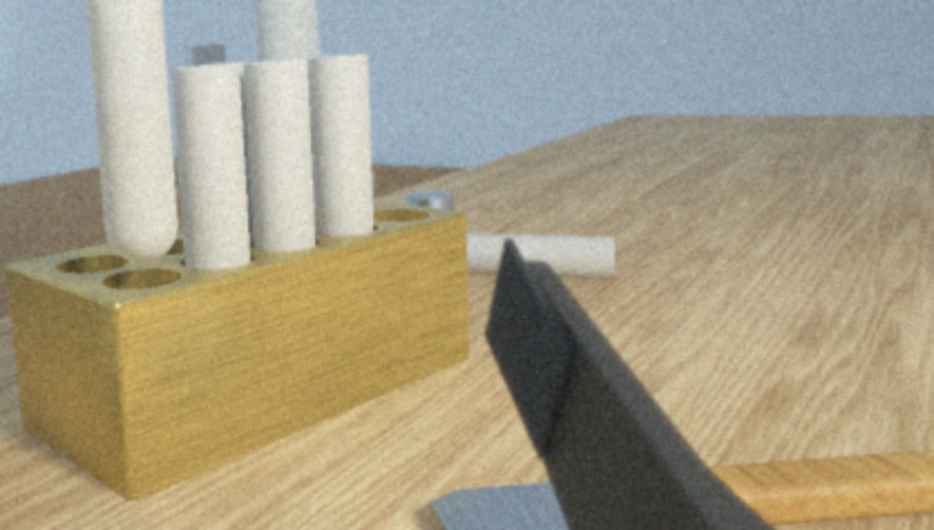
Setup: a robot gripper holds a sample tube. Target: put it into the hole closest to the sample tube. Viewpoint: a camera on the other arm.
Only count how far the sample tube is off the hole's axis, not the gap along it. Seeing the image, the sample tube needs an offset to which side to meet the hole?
The left
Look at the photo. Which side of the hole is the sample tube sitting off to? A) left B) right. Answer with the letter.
B
